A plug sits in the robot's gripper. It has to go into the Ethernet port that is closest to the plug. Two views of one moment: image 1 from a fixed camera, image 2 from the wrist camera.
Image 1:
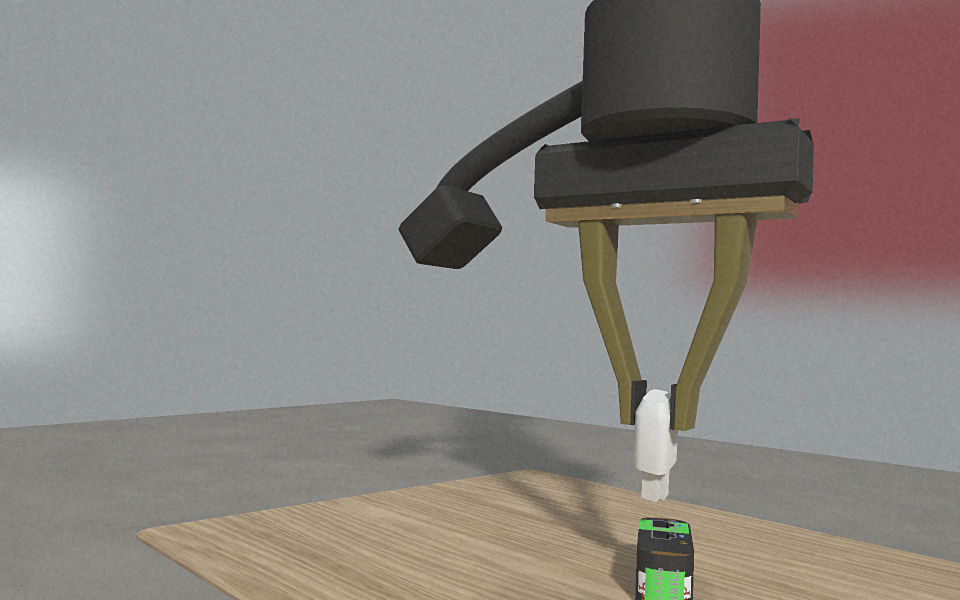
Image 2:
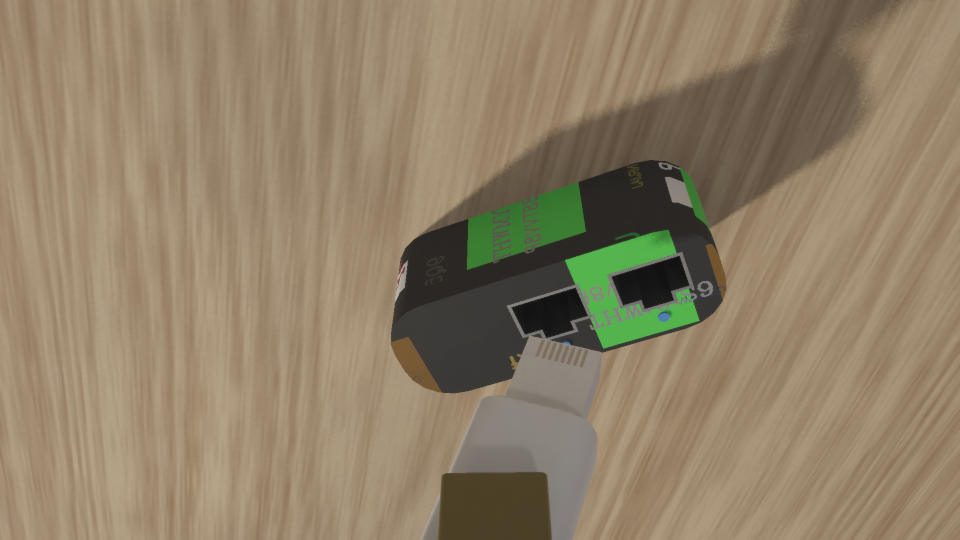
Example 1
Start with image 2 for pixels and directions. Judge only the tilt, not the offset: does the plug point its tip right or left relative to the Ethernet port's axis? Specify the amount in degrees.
Right, 20°

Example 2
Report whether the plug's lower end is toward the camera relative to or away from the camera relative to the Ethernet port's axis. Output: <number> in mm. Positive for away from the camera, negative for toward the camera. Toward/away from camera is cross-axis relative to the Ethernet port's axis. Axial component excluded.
-4.2

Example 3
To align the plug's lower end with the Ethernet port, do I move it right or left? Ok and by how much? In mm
Left, 1.9 mm

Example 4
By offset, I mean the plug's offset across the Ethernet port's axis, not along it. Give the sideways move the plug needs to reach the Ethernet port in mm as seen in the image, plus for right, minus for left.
-1.9 mm

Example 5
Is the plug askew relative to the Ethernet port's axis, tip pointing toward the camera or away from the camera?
Toward

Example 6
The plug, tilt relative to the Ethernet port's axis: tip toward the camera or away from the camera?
Toward

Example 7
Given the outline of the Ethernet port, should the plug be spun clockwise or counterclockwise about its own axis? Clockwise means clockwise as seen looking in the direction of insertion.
Counterclockwise

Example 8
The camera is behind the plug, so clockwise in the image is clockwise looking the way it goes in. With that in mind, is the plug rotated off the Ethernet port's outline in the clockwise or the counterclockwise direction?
It's rotated off in the clockwise direction.
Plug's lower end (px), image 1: (653, 494)
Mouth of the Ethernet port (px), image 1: (661, 534)
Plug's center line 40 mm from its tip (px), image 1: (657, 410)
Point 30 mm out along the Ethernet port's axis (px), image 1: (663, 464)
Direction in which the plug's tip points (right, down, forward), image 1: [0.04, 0.95, 0.32]
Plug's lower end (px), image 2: (565, 356)
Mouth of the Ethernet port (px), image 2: (549, 311)
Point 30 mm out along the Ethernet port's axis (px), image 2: (560, 440)
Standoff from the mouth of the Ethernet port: 16.3 mm
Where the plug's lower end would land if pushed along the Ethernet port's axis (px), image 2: (558, 292)
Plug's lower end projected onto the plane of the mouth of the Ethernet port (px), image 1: (652, 532)

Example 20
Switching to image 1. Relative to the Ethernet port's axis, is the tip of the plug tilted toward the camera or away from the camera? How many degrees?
Away, 21°

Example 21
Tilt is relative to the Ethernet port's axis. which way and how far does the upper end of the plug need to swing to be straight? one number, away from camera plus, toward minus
+21°
